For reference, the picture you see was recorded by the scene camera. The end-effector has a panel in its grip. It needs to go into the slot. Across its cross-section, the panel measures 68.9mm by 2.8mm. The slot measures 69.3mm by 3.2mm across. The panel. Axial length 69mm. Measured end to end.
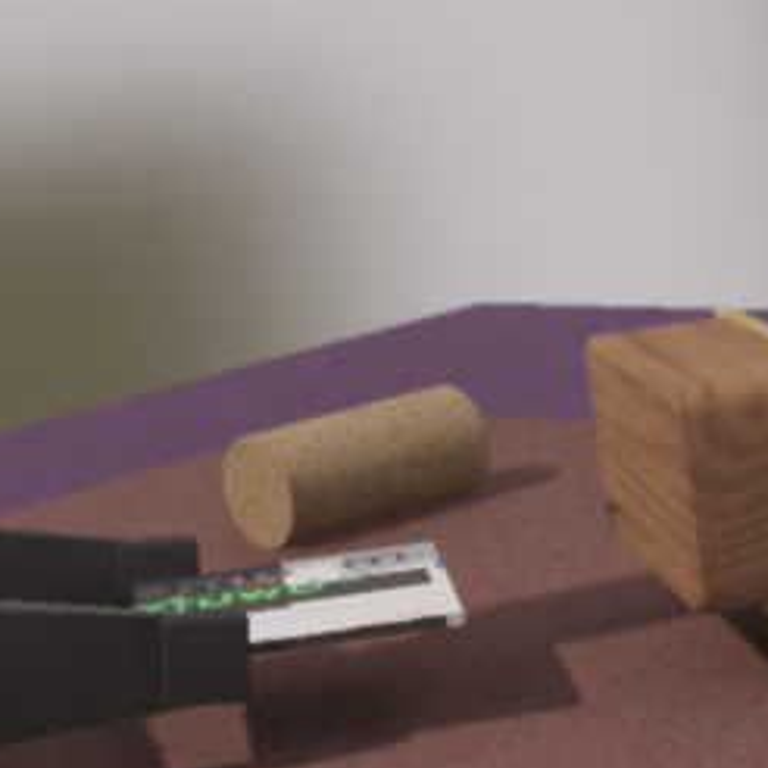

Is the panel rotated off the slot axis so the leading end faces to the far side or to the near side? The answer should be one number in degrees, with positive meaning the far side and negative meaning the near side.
-3

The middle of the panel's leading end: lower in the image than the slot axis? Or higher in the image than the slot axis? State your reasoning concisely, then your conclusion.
Leading end at (448, 580), slot at (643, 534)
Gap along the axis ≈ 43.5 mm
Pushed straight in, it lands at (639, 549)
Its miss has a component of 13.7 px toward the bottom of the picture
Scale that way ≈ 4.5 px/mm
Offset = 13.7 / 4.5 = 3.0 mm
=> Lower
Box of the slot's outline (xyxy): [609, 498, 679, 575]
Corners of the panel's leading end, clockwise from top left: (433, 541), (463, 611), (465, 624), (434, 553)
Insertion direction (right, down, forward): [0.95, -0.19, 0.25]
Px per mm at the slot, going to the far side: 0.8
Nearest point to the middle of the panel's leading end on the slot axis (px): (449, 566)
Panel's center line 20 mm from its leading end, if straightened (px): (358, 595)
